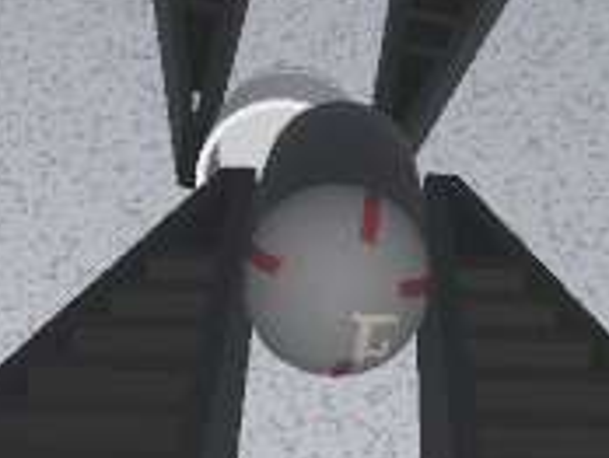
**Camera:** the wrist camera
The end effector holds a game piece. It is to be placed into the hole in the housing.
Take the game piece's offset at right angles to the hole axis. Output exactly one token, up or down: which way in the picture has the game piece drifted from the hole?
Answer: up
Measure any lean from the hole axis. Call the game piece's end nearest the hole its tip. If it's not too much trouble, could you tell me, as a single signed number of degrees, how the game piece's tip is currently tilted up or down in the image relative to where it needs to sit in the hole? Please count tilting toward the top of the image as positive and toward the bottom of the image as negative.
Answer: -5°
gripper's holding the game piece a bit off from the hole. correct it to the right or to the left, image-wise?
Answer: to the left
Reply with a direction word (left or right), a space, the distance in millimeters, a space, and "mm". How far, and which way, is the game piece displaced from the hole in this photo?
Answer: right 8.4 mm
